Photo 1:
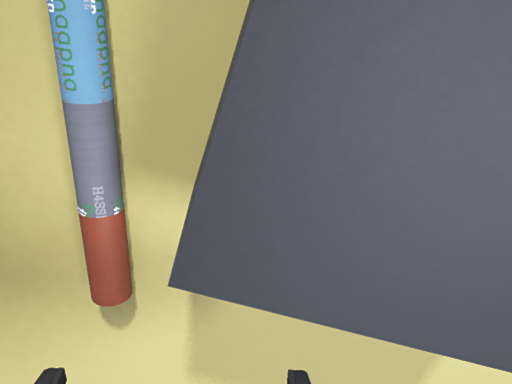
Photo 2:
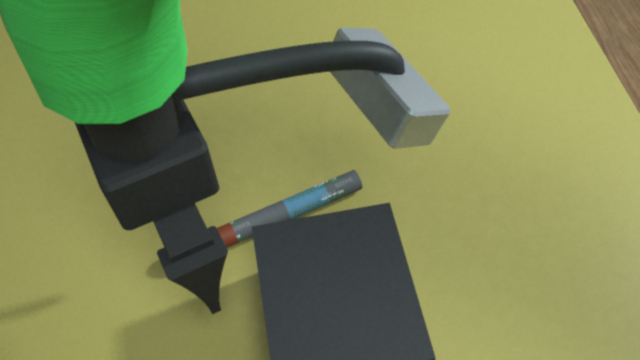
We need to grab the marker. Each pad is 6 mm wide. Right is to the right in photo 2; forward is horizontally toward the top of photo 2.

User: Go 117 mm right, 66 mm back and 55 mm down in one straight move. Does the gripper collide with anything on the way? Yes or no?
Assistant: Yes
